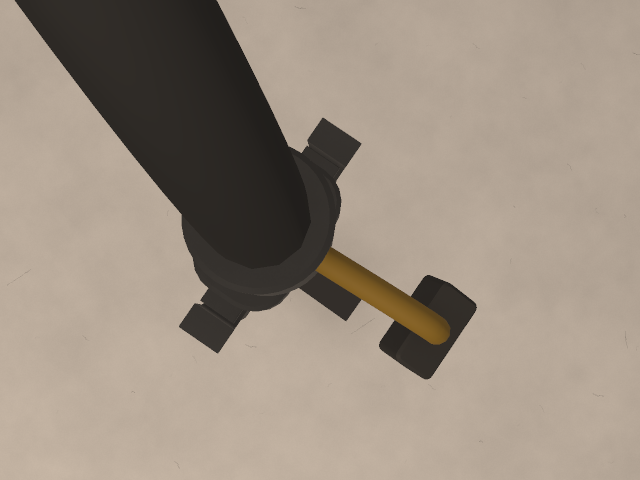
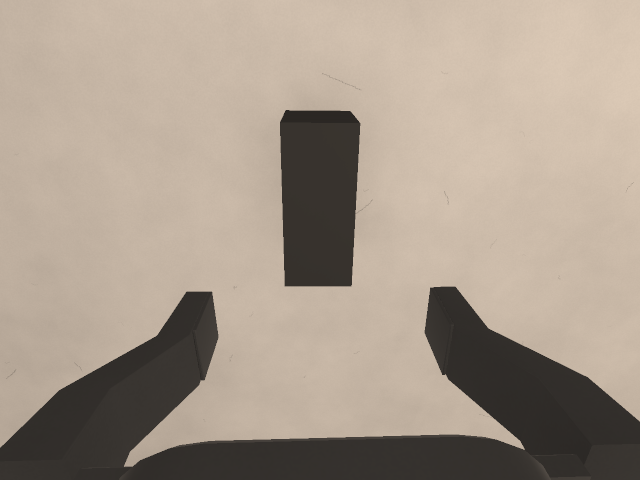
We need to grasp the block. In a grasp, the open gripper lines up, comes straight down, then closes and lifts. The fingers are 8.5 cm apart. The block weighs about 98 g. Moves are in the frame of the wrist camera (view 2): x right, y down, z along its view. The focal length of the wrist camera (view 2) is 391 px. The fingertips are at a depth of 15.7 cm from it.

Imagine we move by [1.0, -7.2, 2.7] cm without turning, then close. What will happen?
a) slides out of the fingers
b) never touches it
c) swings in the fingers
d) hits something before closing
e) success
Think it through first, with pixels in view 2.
Open fingertips: [251, 149] and [431, 147]
Their height above the table: 2.2 cm
Way in: clear.
The fingers overlap it by 2.1 cm from their tips.
Width at the pads: 3.5 cm
Once gripped, the pads press on it head-on.
Weight: about 98 g
Center of mass: [318, 197], 2.4 cm horizontally from the middle of where it's gripped
The pads can hold that.
Answer: e
